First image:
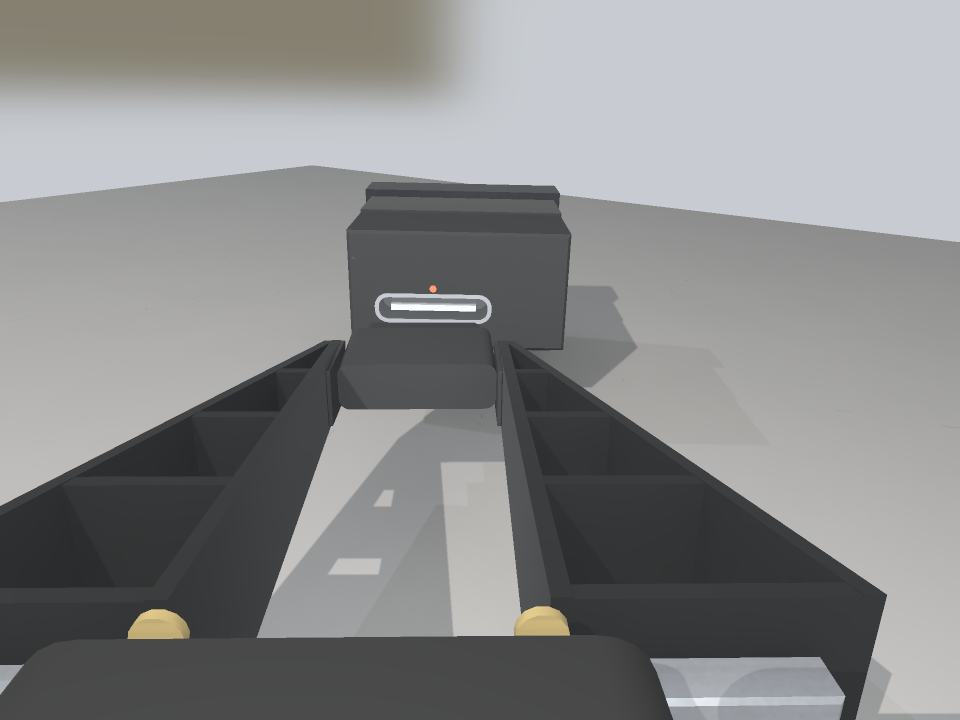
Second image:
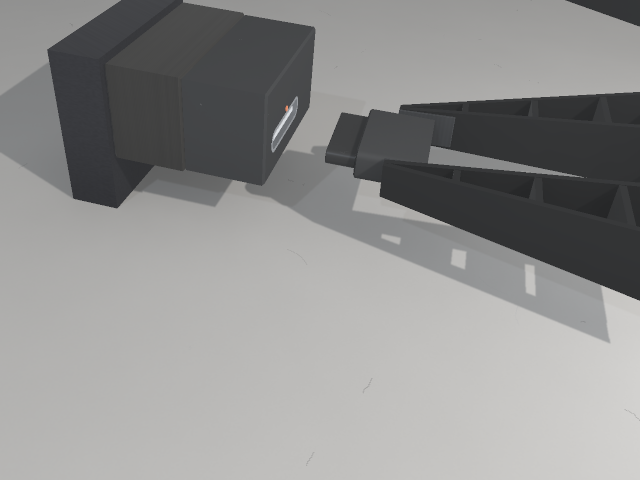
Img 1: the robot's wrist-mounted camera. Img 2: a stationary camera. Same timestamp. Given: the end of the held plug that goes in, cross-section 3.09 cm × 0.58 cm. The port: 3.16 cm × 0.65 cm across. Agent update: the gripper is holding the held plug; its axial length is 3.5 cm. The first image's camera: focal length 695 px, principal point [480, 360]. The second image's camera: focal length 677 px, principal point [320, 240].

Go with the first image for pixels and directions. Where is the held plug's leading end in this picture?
[423, 332]

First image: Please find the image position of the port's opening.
[433, 308]

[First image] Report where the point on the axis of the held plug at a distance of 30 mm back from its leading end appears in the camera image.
[418, 378]

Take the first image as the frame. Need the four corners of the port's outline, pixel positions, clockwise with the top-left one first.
[378, 296], [487, 299], [486, 320], [379, 318]

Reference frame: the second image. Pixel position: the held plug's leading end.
[333, 136]

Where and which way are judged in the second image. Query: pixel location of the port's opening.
[285, 123]

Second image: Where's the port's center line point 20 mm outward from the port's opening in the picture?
[338, 133]

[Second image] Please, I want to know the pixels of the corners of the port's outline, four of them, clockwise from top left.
[297, 97], [296, 112], [272, 151], [273, 135]

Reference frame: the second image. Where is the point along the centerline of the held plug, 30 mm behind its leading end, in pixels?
[415, 151]

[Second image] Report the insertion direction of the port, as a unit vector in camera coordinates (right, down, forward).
[-0.97, -0.21, 0.14]

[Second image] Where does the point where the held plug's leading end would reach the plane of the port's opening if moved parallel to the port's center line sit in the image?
[284, 126]

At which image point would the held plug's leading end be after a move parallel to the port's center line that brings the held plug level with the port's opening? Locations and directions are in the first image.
[427, 310]

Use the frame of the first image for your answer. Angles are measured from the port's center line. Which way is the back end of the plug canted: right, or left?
It's canted right.

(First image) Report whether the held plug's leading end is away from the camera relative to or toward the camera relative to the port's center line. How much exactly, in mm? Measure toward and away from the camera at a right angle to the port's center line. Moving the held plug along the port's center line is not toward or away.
Away, 0.9 mm

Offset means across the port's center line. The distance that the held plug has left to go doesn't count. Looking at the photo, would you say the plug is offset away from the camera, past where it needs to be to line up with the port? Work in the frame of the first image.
Yes

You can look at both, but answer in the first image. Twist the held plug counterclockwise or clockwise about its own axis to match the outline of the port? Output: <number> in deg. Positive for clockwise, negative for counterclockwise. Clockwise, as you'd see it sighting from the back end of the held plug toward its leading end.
0.6

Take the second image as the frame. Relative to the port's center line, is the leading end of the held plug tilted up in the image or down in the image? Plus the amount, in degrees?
Down, 0.7°
